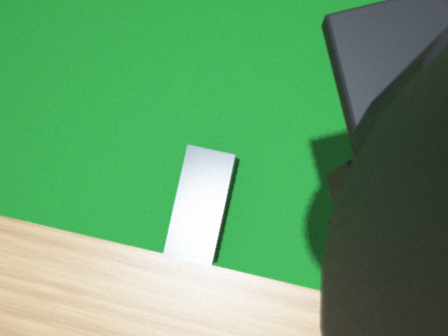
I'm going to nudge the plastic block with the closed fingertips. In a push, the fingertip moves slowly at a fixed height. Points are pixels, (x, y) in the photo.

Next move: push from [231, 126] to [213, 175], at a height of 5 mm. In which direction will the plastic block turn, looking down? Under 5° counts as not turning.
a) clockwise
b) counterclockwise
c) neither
c
